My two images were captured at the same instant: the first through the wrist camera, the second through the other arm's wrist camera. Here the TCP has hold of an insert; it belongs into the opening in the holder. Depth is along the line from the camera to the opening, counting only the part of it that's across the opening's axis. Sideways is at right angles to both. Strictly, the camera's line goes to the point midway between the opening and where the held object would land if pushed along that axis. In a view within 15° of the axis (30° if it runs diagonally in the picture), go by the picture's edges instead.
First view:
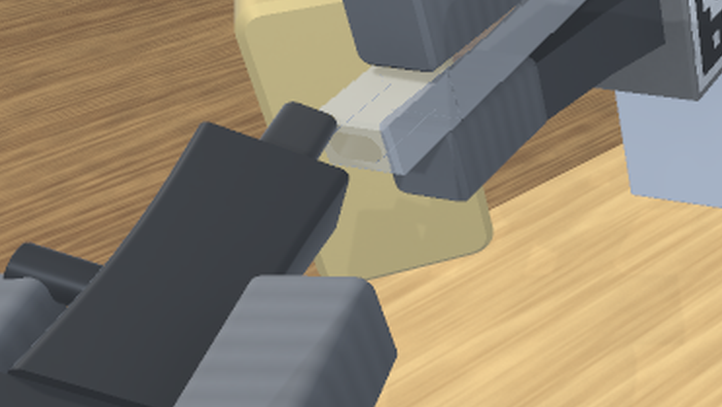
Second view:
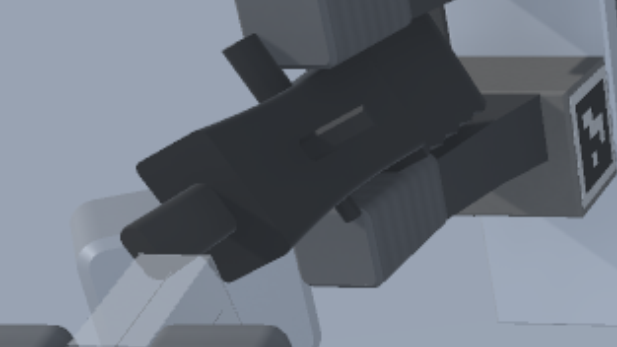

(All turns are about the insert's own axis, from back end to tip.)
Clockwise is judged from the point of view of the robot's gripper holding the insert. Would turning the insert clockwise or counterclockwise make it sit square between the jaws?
Counterclockwise

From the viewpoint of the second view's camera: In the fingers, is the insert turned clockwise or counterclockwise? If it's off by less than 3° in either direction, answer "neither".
Counterclockwise

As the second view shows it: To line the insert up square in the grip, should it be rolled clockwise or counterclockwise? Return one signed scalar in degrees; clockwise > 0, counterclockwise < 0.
+26

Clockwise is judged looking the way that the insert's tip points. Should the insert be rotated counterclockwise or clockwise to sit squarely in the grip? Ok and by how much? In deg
Counterclockwise, 26°
